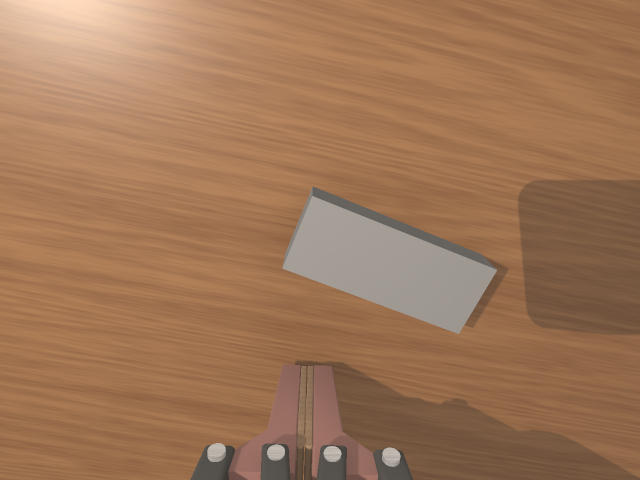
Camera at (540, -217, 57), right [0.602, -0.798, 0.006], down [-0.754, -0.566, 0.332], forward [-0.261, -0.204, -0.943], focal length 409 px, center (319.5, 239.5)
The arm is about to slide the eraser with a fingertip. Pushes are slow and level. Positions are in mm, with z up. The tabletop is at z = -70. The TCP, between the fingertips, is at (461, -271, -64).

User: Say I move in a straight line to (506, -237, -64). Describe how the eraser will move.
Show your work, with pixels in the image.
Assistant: The push goes from (306, 381) to (303, 229).
In the image, it goes mostly up.
The center of mass is at (386, 260).
The push's line passes left of the center of mass.
Pushing up, left of the center of mass, turns it clockwise.
Answer: It slides, and turns clockwise by about 30° (seen from above).

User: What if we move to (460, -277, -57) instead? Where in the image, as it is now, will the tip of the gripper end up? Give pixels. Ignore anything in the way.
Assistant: (317, 403)
